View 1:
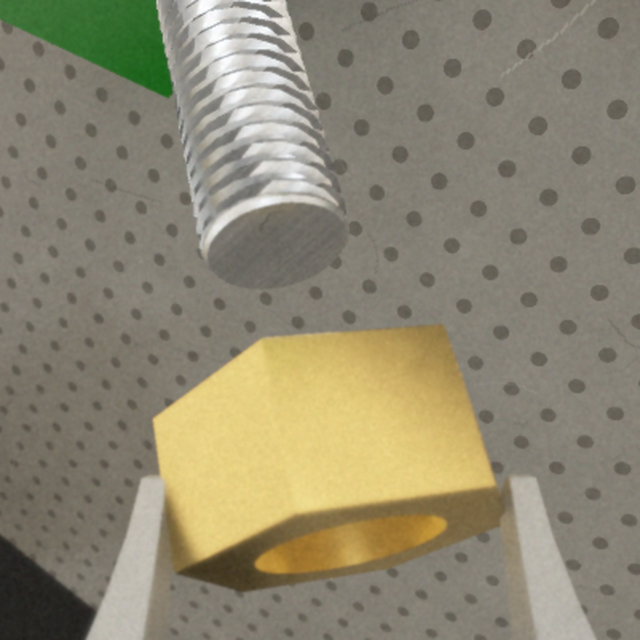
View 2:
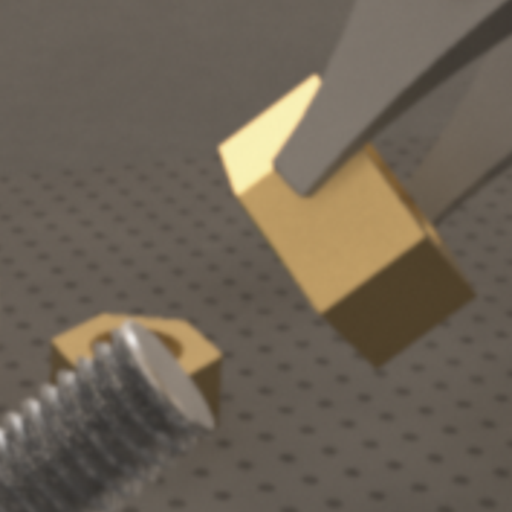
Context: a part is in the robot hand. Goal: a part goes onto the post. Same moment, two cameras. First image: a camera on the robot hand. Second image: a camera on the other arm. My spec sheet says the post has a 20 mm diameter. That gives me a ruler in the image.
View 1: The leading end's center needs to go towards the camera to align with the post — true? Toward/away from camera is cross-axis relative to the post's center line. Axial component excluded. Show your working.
View 1: leading end at (317, 399), post at (277, 248)
View 2: leading end at (295, 257), post at (172, 374)
Let g be the gap along the axis, d the offset away from view 1's camera, and s the offset to the right in view 1
s ≈ 0.6 mm
In view 1 it looks 17.5 mm out along the axis: 0.81 g + 0.58 d = 17.5
In view 2 it looks -1.9 mm across the axis (down is positive): 0.95 d + 0.31 s = -1.9
Solving: g = 23.2 mm, d = -2.2 mm
Answer: no

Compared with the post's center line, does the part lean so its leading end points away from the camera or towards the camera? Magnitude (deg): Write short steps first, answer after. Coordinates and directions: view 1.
Leading end at (317, 399)
10 mm back along its center line: (336, 483)
If it were straight, that would be at (336, 482)
The difference has a component of 1.1 px away from the camera
At about 2.96 px/mm, that's 1.1 / 2.96 = 0.4 mm
Its tail end leans asin(0.4 / 10) = 2° that way, so its leading end points towards the camera
Answer: 2° towards
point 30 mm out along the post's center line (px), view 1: (326, 463)
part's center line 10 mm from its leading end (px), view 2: (354, 214)
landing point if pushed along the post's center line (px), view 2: (165, 362)
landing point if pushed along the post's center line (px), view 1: (279, 238)
